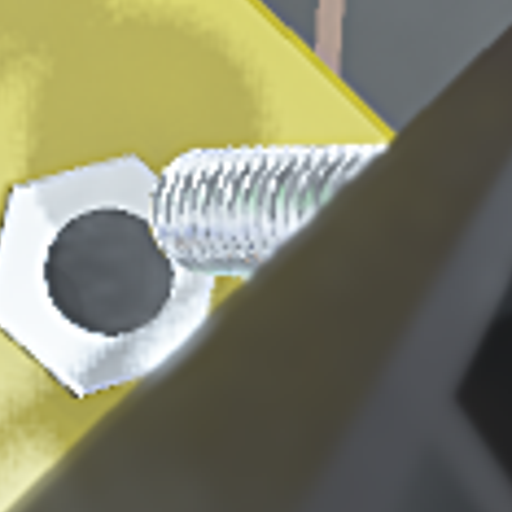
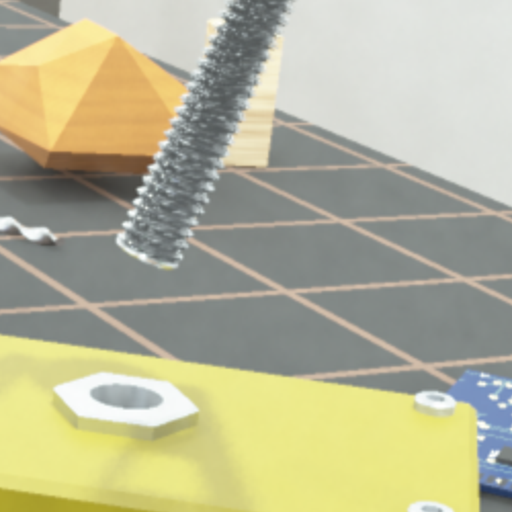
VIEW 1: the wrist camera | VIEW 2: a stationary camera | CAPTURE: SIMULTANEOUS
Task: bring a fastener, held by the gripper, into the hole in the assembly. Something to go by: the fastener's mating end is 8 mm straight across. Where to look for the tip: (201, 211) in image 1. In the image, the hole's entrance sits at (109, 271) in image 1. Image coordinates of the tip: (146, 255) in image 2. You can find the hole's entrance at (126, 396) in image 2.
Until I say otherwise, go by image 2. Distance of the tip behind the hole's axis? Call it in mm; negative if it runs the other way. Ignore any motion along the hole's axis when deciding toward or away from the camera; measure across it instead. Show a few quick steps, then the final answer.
Image 2: tip at (146, 255), hole at (126, 396)
Image 1: tip at (201, 211), hole at (109, 271)
Let g be the gap along the axis, d the offset away from image 2's camera, and s the offset to the right in image 2
s ≈ 0.5 mm
In image 2 it looks 16.4 mm out along the axis: 0.94 g + 0.33 d = 16.4
In image 1 it looks 6.6 mm out along the axis: 0.24 g + 0.87 d + 0.44 s = 6.6
Solving: g = 16.5 mm, d = 2.8 mm
Answer: 2.8

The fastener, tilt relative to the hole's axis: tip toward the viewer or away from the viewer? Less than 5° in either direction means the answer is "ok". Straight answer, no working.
ok

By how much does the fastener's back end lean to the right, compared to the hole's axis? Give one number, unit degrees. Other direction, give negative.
18
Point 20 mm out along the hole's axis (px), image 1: (183, 236)
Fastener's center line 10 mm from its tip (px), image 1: (290, 213)
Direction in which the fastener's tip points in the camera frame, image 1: [-0.69, 0.01, 0.72]
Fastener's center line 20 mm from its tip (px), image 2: (218, 95)
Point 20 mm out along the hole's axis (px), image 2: (144, 230)
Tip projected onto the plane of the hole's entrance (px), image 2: (131, 388)
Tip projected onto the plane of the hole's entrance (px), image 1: (140, 242)

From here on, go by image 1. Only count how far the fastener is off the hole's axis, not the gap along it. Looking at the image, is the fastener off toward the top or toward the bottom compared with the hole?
It's off toward the top of the image.

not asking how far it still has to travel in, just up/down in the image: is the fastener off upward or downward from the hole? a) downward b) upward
b
